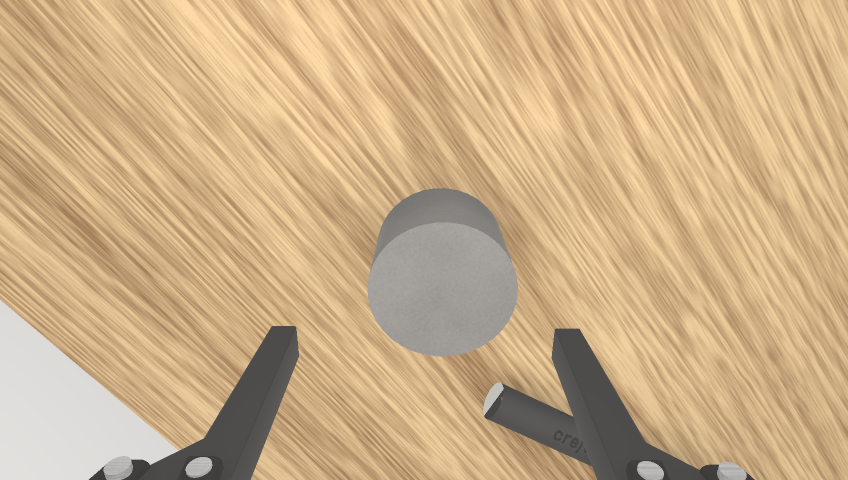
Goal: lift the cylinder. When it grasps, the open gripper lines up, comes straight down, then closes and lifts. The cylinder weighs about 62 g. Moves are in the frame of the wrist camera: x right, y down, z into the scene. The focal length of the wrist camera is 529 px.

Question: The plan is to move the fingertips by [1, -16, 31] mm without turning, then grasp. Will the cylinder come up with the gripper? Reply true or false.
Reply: true

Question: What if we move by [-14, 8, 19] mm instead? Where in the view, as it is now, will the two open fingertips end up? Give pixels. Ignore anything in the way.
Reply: [269, 356] and [495, 357]

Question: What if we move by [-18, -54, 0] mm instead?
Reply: [233, 154] and [488, 156]
